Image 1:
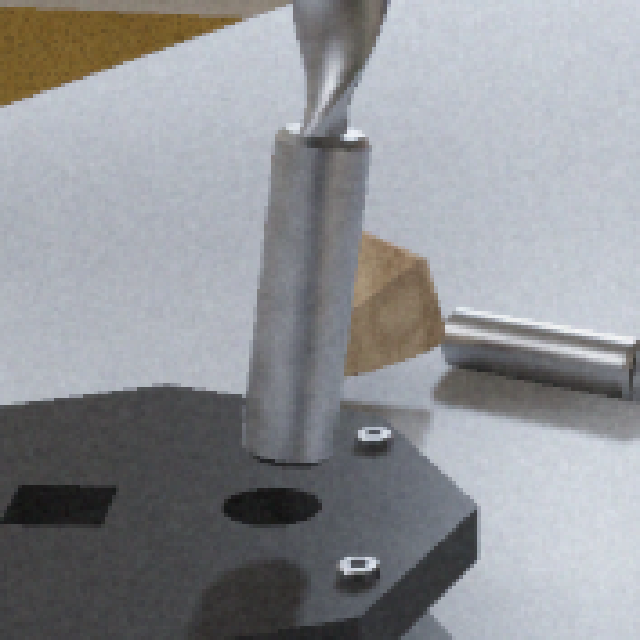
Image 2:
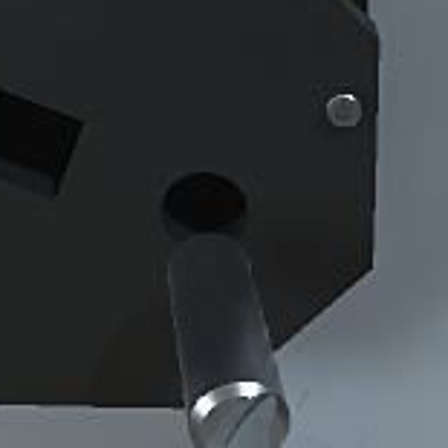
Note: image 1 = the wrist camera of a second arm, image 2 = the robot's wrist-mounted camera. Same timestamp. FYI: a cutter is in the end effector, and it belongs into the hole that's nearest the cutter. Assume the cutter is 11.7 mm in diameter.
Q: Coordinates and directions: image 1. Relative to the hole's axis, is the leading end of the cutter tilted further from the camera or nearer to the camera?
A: Nearer
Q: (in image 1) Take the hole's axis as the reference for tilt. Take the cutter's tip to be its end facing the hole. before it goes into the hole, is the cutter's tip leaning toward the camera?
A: yes
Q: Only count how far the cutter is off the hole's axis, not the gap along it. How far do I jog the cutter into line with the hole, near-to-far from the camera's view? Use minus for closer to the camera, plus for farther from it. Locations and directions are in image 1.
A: +4.0 mm
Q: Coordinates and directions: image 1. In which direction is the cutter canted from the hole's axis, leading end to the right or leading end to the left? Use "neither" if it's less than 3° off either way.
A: Left
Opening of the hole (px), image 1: [271, 506]
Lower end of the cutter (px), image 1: [286, 455]
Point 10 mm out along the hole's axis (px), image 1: [269, 433]
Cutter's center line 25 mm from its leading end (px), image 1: [309, 261]
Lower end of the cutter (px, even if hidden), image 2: [207, 266]
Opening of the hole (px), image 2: [204, 212]
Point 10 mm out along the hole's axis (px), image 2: [200, 242]
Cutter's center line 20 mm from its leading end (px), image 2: [222, 337]
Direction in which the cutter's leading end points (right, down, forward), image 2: [-0.14, -0.34, 0.93]
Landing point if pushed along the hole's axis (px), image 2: [210, 239]
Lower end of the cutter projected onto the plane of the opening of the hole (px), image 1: [288, 518]
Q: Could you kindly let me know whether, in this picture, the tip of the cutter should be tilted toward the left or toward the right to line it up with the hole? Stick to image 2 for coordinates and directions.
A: The tip should be tilted toward the right.
